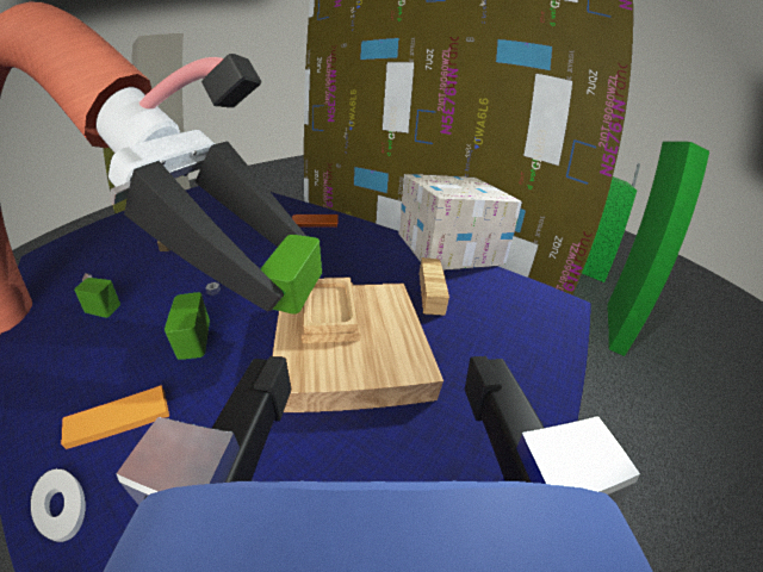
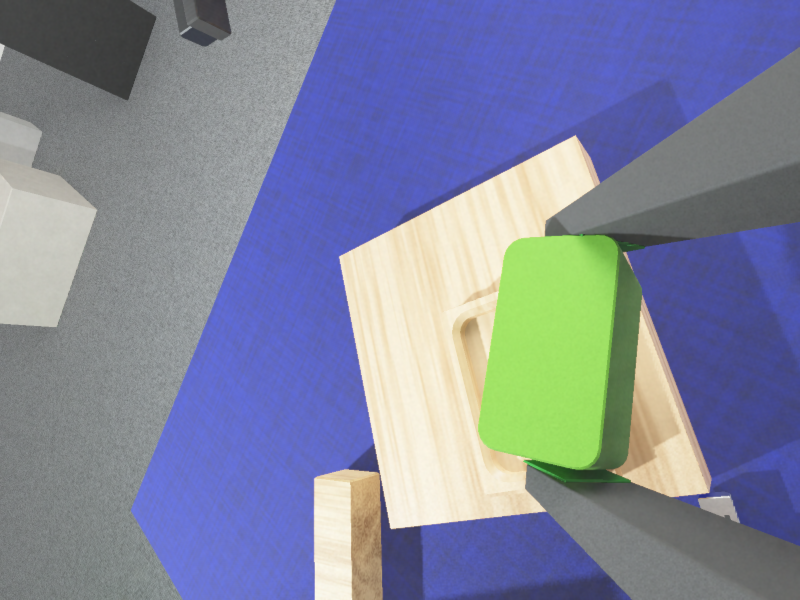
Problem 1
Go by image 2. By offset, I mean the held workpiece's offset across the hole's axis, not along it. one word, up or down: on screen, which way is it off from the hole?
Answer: up

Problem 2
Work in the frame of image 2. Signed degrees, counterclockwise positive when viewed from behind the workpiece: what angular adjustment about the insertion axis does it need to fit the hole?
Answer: +22

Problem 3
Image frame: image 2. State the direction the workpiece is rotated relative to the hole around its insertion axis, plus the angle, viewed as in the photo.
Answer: clockwise, 22°

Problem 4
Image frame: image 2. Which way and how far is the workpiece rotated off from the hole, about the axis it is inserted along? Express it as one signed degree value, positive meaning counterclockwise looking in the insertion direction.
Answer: -22°

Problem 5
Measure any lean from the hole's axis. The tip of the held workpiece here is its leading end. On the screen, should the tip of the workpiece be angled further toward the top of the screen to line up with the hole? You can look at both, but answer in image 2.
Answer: Yes

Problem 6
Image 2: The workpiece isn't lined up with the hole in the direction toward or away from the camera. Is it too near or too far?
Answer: Too near

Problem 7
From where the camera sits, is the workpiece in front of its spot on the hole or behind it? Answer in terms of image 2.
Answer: in front
